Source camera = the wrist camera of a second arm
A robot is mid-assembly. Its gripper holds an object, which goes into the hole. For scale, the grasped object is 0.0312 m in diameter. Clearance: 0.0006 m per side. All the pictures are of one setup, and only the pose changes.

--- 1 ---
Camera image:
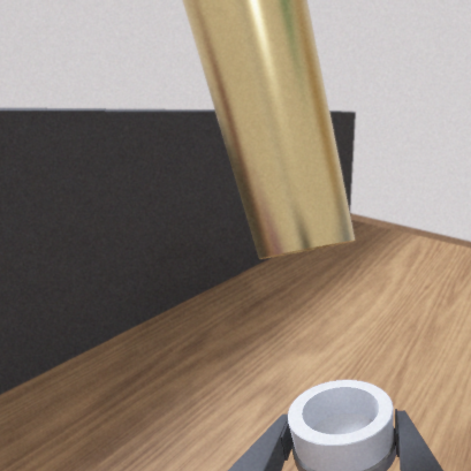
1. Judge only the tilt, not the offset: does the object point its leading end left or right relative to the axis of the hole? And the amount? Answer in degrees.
6 degrees right

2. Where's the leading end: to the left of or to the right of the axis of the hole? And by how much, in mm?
4 mm left

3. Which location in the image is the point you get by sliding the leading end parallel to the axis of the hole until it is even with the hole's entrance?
[331, 404]

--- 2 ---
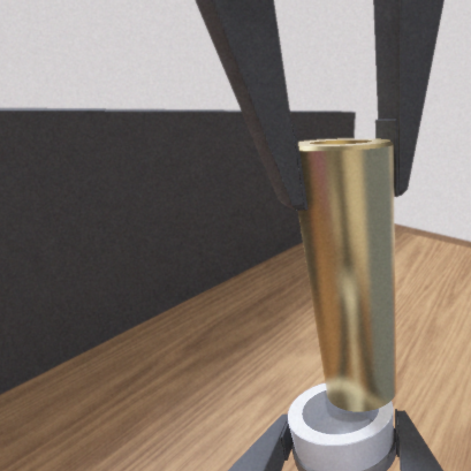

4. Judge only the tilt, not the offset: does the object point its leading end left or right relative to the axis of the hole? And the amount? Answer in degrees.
0 degrees

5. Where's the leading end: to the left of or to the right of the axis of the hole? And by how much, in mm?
10 mm right

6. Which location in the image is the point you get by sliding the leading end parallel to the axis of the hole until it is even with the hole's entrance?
[361, 390]

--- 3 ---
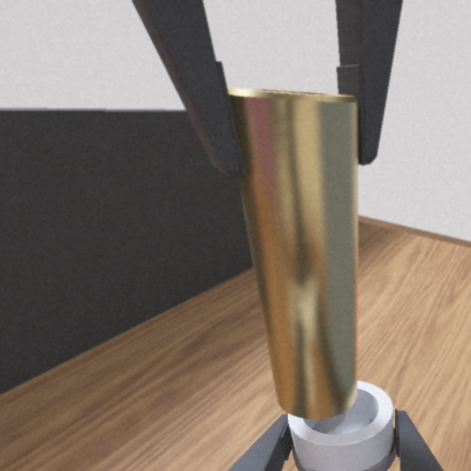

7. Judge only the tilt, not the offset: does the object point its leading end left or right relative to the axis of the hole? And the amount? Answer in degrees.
4 degrees left

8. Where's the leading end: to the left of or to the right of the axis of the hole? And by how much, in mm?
8 mm left

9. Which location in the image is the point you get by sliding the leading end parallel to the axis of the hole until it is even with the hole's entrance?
[321, 415]

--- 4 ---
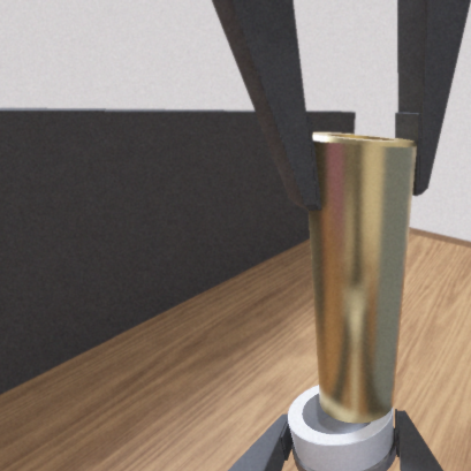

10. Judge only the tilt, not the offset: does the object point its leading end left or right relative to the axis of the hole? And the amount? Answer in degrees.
5 degrees left

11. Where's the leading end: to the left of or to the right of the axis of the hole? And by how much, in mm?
7 mm right

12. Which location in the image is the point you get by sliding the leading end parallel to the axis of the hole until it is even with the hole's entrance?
[357, 403]

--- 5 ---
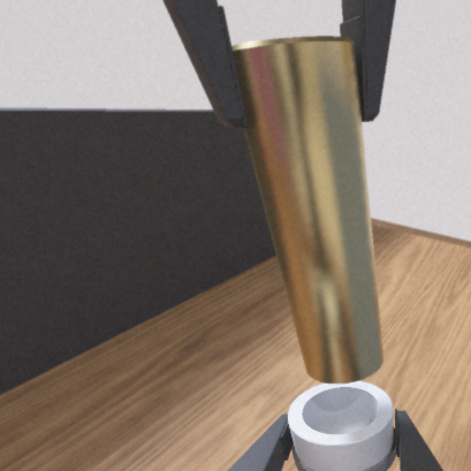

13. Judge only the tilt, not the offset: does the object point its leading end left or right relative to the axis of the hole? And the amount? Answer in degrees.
3 degrees right

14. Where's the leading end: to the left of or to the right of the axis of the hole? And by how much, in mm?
4 mm right

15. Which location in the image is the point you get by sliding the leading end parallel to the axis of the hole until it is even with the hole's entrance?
[349, 401]
